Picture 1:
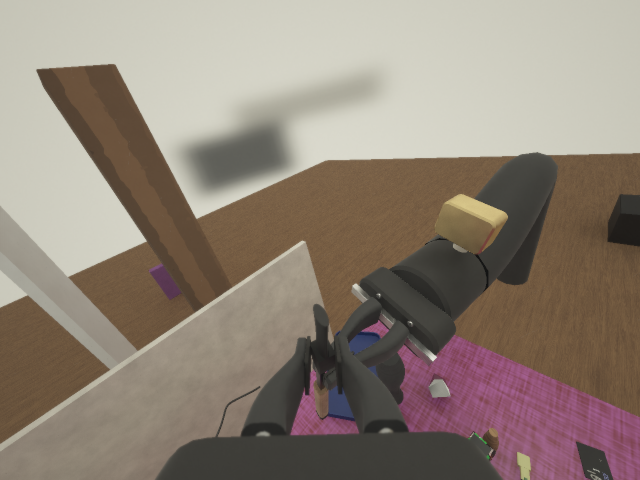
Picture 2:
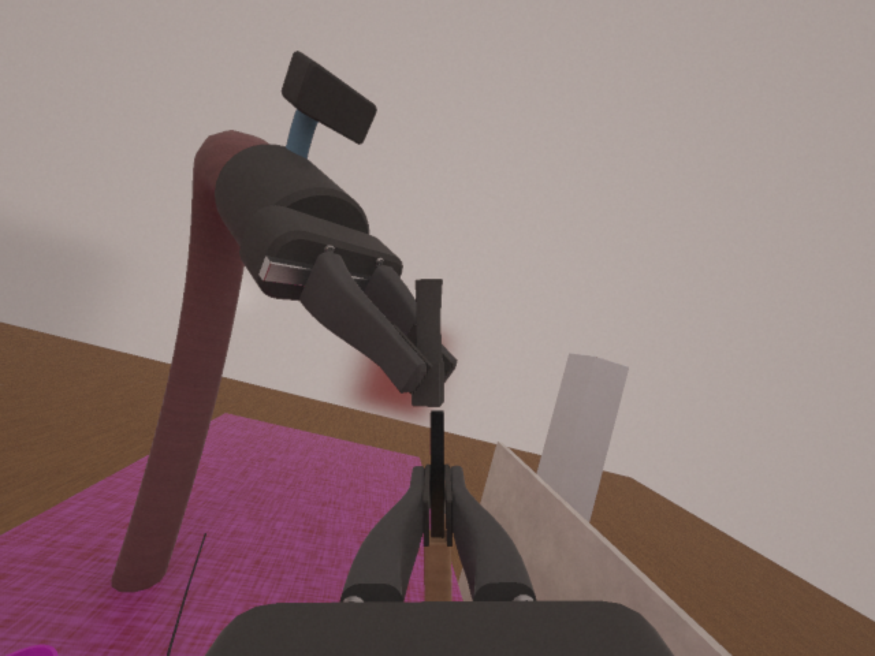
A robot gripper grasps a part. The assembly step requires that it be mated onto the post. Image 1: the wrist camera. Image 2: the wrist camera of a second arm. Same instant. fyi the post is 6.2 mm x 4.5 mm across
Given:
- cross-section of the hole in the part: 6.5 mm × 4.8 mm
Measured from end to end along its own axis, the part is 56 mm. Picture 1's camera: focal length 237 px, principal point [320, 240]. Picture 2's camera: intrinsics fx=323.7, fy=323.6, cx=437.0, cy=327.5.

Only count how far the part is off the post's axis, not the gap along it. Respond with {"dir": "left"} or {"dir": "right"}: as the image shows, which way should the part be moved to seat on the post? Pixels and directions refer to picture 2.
{"dir": "right"}
